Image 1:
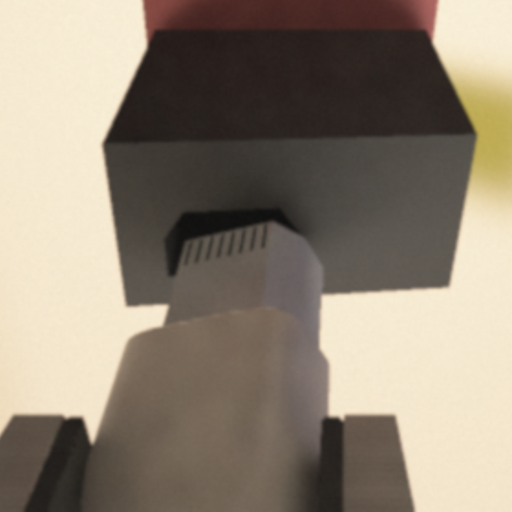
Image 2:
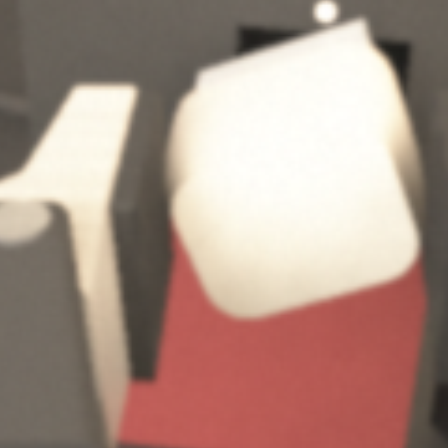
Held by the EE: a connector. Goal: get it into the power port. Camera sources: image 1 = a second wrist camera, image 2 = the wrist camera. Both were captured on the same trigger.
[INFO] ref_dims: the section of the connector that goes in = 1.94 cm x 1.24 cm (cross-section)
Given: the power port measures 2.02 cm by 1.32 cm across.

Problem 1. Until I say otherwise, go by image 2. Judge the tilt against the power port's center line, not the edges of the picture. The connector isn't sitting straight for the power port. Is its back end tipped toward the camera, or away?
Toward
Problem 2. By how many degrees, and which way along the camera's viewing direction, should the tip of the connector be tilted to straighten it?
8° toward the camera
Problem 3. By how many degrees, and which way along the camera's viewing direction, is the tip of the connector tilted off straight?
8° away from the camera
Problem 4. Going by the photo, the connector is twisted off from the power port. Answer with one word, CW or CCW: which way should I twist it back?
CW
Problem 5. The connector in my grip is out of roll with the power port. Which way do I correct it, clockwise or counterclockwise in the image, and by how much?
Clockwise, by 23°.
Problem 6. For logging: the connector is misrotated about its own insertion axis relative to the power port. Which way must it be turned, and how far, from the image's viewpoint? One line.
clockwise 23 degrees
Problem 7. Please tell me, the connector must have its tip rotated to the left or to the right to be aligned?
To the right.
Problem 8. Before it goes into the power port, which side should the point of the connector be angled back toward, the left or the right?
It should be angled back toward the right.
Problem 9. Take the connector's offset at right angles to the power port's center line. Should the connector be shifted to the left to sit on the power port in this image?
No
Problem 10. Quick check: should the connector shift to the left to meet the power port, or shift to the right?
It should shift to the right.
